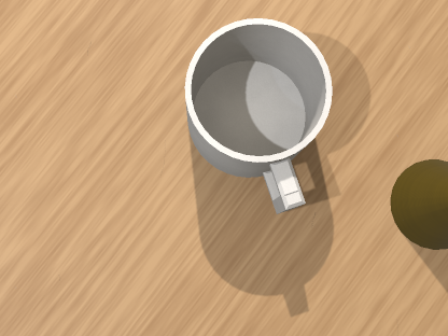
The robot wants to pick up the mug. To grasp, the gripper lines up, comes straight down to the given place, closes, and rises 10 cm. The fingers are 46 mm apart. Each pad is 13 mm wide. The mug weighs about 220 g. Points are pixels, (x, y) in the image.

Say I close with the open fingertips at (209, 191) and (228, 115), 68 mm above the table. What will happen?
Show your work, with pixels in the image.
Way in: clear.
The fingers overlap it by 17 mm from their tips.
Width at the pads: 8 mm
Once gripped, the pads press on it about 10° from head-on.
Weight: about 220 g
Center of mass: (255, 115), 37 mm horizontally from the middle of where it's gripped
The pads can hold that.
Answer: It's held firmly, and lifts cleanly.
